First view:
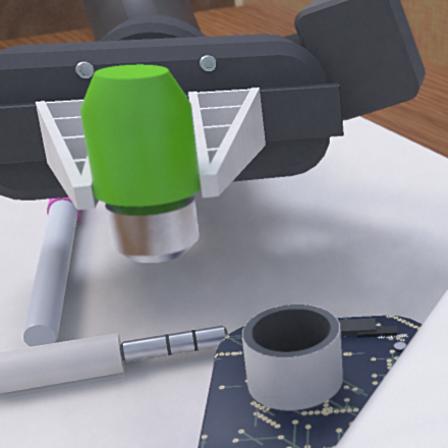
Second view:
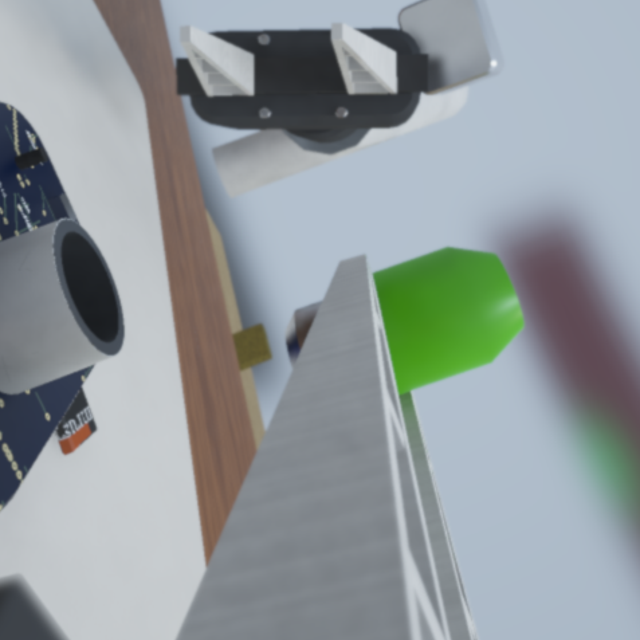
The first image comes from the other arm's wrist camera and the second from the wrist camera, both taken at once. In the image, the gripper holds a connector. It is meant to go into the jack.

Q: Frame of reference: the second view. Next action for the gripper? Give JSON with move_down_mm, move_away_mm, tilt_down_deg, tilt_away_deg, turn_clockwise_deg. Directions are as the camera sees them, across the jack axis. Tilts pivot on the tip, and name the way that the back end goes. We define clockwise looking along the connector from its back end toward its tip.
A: {"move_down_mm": -23.7, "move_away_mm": -11.8, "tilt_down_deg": -2, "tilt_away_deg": 6, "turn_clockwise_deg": 0}

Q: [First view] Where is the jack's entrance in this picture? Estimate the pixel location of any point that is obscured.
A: (291, 329)

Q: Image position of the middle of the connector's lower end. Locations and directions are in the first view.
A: (157, 251)

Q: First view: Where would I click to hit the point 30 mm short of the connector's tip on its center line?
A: (137, 112)

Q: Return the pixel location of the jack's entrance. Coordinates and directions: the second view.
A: (91, 286)

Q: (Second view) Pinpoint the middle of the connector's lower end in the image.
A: (297, 363)

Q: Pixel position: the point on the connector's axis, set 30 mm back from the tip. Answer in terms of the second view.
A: (462, 305)

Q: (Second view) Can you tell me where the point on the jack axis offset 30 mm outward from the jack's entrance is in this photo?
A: (273, 218)

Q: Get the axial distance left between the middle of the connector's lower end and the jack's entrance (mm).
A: 25 mm

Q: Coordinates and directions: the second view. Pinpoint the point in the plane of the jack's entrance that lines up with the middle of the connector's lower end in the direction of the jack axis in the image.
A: (161, 416)

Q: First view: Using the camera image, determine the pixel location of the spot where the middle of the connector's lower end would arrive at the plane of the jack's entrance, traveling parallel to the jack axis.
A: (173, 346)
